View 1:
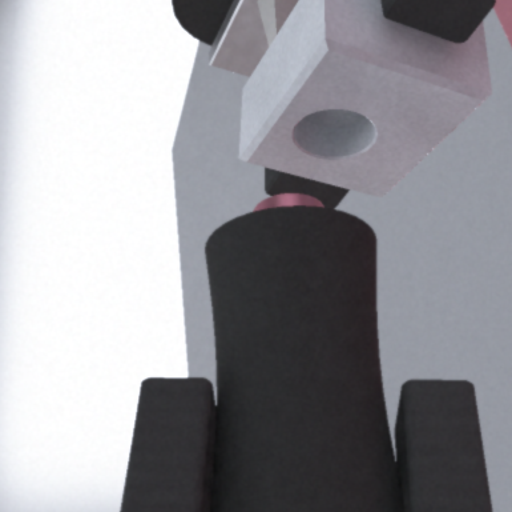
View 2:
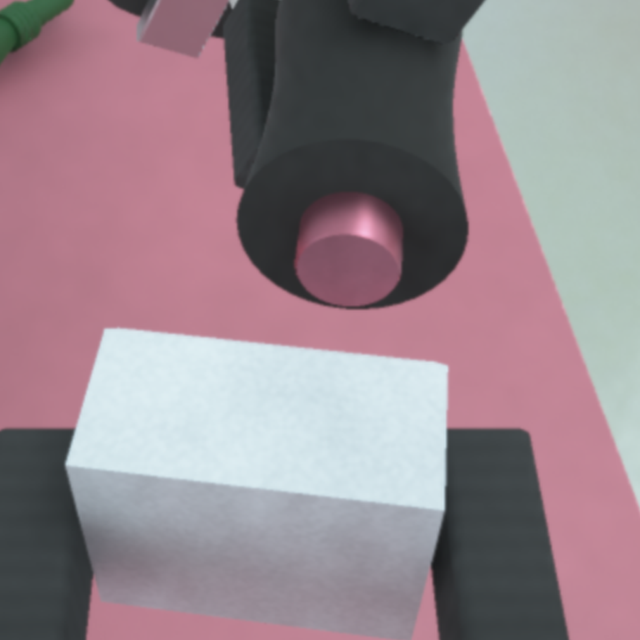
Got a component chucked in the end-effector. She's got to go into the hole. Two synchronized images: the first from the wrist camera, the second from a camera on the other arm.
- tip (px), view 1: (288, 211)
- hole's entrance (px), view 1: (334, 135)
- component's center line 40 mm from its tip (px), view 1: (305, 478)
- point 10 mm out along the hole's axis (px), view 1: (335, 188)
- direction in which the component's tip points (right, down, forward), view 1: [-0.06, -0.88, 0.47]
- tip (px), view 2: (347, 271)
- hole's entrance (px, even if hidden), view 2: (295, 404)
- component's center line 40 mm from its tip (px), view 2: (366, 58)
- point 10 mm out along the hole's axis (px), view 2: (305, 327)
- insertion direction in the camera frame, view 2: [-0.13, 0.73, -0.67]
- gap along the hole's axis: 13.5 mm
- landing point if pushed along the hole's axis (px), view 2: (336, 375)
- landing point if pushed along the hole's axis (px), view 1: (290, 139)
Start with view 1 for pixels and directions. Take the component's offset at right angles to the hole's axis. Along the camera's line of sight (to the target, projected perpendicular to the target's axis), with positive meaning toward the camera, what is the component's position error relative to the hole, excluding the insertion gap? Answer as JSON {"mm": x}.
{"mm": -1.0}
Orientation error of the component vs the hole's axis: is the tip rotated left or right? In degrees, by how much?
left, 4°
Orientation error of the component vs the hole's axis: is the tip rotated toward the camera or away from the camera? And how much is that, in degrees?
toward, 1°
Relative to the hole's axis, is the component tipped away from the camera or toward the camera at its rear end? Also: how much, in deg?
away, 1°
